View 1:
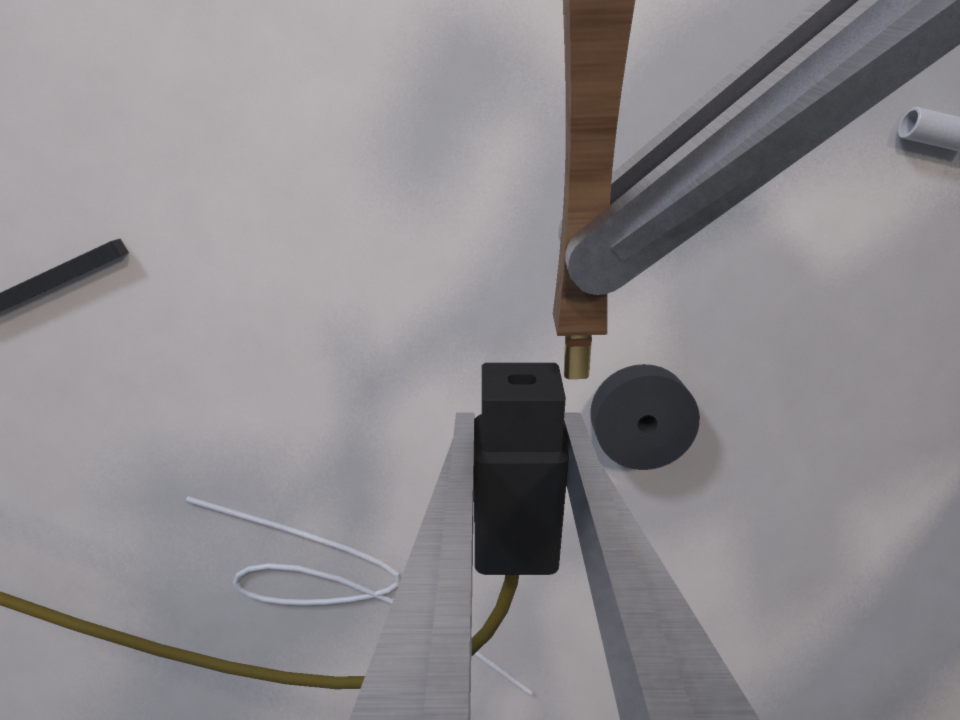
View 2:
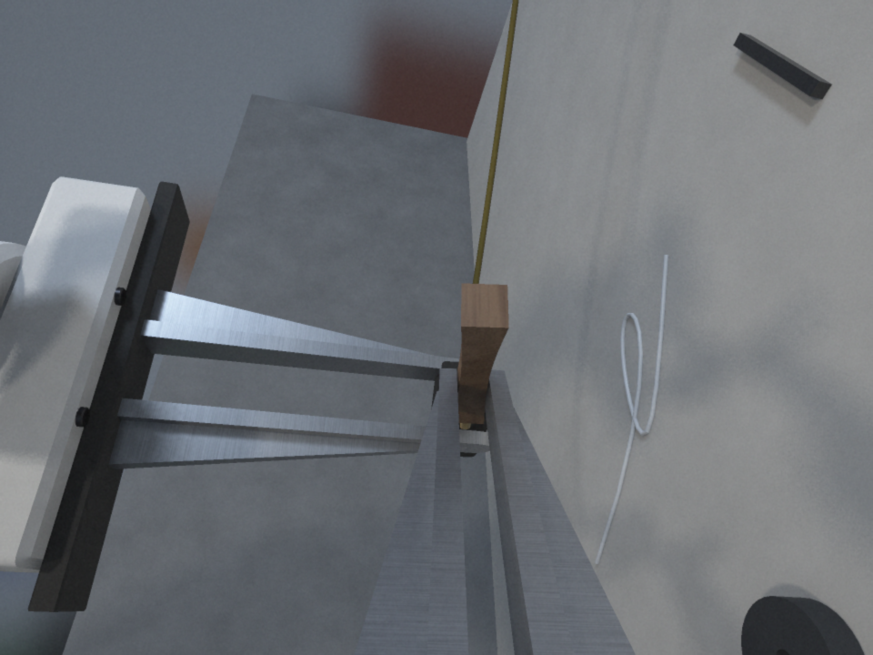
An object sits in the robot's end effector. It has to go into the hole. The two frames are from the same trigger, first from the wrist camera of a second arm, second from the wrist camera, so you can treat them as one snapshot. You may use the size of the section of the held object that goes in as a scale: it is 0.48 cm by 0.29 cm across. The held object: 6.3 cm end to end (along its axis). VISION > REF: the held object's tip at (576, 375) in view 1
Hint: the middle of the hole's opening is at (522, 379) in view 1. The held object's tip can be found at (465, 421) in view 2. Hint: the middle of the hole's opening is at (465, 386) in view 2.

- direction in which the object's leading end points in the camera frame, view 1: [0.03, 0.85, 0.53]
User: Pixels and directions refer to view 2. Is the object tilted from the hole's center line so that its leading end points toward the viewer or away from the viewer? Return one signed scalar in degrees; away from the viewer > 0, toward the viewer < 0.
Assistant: -1
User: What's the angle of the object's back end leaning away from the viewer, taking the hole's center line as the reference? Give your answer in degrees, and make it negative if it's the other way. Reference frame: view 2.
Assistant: 1
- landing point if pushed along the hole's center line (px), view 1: (575, 379)
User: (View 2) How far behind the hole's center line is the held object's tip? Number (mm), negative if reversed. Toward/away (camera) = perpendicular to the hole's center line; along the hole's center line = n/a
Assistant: -10.0
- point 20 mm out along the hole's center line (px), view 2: (472, 359)
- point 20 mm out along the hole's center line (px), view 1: (525, 282)
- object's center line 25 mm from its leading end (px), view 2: (470, 386)
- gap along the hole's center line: 1.0 mm
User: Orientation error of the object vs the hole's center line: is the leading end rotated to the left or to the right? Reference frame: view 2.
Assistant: right
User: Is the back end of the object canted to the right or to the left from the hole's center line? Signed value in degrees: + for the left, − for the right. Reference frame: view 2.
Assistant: 2
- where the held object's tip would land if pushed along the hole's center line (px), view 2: (464, 422)
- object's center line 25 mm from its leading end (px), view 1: (583, 252)
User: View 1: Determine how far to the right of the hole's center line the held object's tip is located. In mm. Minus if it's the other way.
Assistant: 10.2
